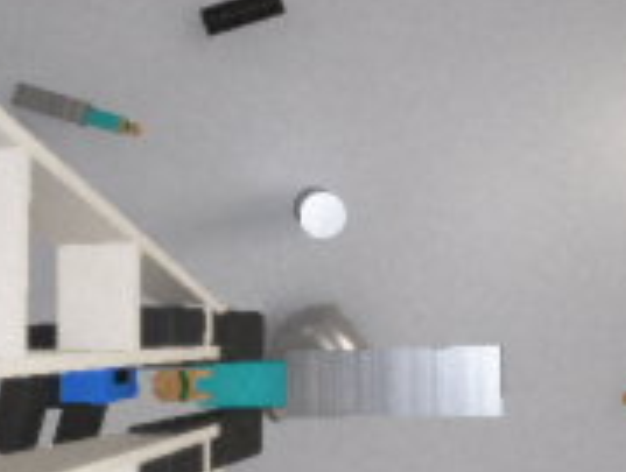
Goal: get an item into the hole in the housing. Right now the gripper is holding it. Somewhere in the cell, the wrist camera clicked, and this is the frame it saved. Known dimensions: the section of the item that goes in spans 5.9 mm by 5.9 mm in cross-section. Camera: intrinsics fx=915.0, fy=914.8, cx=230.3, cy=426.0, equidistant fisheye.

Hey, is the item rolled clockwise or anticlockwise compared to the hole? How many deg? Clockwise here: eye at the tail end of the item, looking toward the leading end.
Can't tell exactly from this view: somewhere between 38° clockwise and 17° anticlockwise. I'd look again from closer, or from another side.
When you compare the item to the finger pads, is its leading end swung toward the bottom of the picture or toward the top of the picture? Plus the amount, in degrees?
3° down
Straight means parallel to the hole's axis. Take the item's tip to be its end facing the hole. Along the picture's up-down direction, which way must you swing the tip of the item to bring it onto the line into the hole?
Upward
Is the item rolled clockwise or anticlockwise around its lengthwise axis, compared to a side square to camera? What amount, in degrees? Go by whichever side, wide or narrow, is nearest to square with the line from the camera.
Unclear from this view: probably between 30° clockwise and 24° anticlockwise. A closer look or another angle would help.
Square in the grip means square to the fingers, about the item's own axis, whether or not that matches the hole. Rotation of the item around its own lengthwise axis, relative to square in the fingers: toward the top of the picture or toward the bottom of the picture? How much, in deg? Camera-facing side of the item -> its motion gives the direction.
Unclear from this view: somewhere between 34° up and 20° down. A closer look or another angle would help.
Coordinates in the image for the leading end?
(154,385)
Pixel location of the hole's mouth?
(122,366)
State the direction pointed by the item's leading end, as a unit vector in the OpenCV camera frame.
[-0.94, 0.00, 0.35]
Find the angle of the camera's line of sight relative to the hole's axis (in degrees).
63
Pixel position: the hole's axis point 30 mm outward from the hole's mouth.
(260,370)
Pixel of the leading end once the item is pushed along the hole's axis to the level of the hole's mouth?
(109,384)
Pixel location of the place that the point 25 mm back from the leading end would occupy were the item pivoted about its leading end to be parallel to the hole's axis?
(276,390)
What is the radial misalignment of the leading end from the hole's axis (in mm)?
6.3
